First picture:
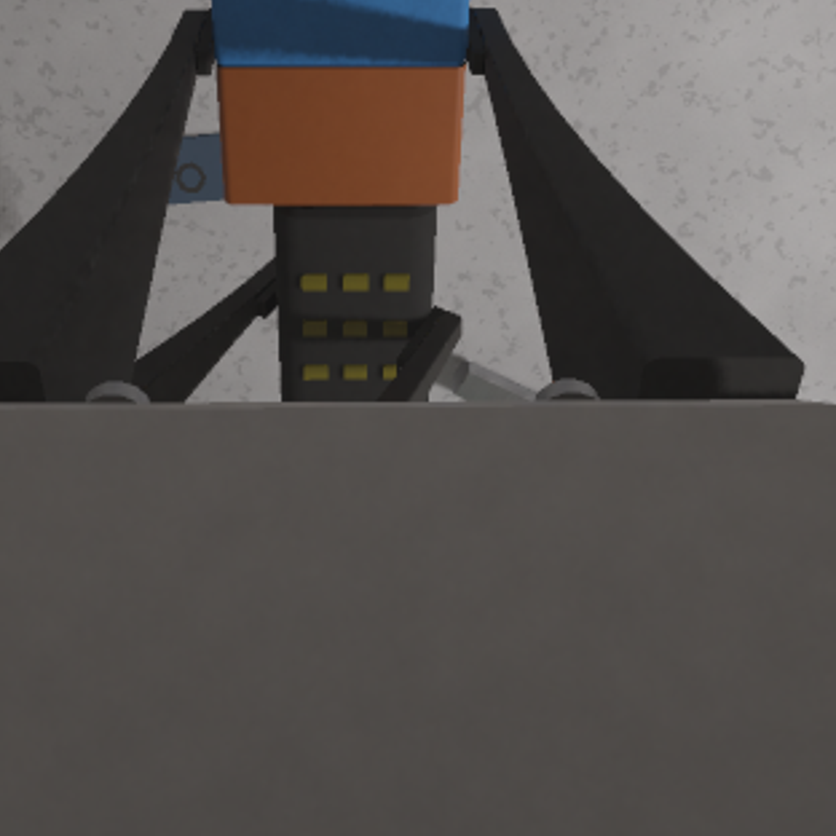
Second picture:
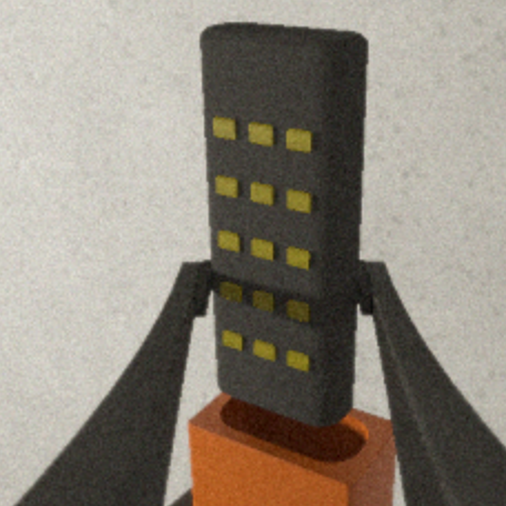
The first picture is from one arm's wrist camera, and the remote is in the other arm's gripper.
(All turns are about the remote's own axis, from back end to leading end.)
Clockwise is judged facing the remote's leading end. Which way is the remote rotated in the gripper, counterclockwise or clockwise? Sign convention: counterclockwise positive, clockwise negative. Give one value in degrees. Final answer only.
31

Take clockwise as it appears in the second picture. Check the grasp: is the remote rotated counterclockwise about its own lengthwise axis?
no

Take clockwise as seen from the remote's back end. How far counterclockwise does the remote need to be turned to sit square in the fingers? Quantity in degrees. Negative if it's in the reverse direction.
31

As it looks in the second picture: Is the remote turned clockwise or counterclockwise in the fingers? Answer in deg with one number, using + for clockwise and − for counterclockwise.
31
